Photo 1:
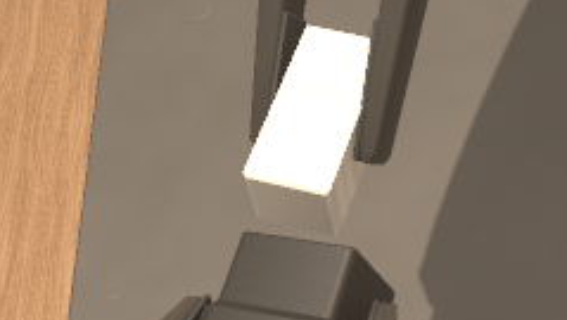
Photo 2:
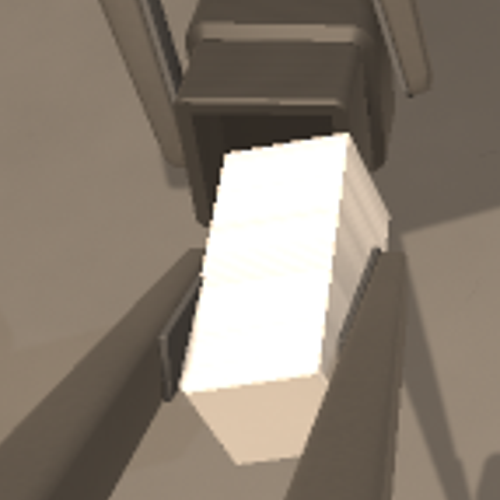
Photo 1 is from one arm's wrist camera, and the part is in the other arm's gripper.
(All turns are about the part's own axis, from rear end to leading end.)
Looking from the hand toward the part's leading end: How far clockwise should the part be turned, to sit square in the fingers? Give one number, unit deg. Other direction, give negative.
13
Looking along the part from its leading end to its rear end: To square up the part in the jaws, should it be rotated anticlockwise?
yes
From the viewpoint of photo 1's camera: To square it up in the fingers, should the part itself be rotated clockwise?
no
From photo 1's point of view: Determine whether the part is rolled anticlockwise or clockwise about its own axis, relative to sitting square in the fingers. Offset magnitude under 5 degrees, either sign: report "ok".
clockwise
